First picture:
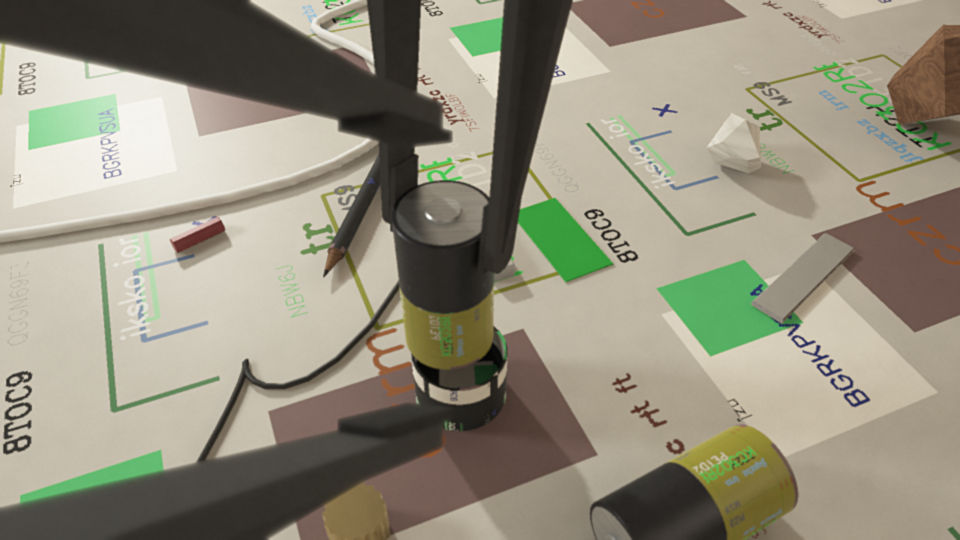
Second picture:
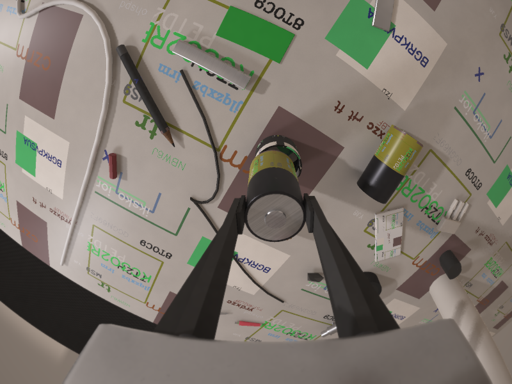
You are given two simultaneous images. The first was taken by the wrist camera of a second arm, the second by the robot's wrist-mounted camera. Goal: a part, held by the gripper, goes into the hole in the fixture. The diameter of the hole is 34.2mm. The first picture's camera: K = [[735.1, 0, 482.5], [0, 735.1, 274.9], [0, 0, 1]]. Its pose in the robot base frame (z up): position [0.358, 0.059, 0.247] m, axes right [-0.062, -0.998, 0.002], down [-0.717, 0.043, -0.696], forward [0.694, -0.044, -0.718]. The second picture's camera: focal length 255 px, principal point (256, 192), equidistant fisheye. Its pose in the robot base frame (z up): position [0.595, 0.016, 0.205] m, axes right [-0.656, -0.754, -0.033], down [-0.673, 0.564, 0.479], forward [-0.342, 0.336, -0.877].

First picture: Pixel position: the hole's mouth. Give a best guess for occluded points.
(459, 351)
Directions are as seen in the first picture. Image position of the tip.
(449, 334)
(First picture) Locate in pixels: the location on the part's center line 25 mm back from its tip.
(447, 289)
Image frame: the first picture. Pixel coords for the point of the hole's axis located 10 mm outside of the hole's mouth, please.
(458, 334)
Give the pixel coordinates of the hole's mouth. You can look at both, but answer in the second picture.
(278, 167)
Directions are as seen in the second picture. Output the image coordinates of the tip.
(272, 170)
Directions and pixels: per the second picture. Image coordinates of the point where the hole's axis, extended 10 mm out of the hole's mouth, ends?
(278, 173)
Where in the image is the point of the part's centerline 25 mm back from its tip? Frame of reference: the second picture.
(273, 186)
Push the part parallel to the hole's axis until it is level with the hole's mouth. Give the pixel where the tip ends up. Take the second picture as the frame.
(272, 167)
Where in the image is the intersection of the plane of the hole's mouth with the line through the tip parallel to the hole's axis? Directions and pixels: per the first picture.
(450, 345)
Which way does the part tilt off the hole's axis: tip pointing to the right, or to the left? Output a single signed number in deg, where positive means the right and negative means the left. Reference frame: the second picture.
0
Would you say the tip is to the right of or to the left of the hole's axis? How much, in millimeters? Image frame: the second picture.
Left, 4.6 mm
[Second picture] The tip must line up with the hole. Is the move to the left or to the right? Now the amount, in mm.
Right, 4.6 mm
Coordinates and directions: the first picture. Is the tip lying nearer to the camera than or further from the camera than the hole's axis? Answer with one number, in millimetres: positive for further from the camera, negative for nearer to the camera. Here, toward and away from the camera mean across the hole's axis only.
3.1
